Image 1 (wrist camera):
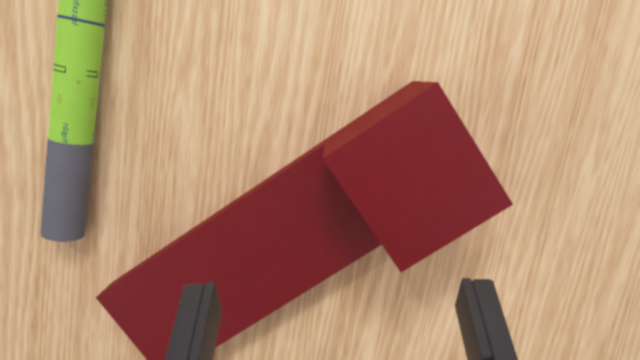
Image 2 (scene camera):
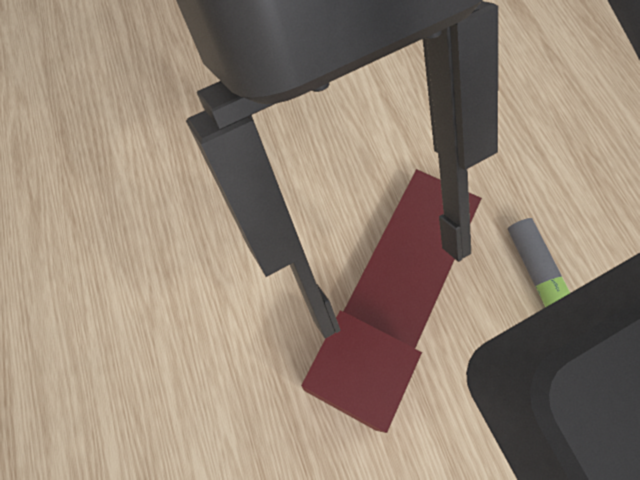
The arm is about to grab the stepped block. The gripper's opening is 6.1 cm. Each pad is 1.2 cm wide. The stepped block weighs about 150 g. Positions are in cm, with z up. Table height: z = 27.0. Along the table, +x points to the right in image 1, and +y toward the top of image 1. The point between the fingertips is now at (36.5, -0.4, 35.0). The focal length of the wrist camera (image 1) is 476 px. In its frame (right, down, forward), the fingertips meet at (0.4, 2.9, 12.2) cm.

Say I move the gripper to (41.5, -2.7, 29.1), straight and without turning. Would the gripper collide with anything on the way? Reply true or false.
false

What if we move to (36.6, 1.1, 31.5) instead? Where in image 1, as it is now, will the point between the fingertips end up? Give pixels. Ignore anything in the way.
(338, 200)

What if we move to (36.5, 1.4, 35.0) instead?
(337, 225)

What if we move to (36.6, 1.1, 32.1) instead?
(339, 207)
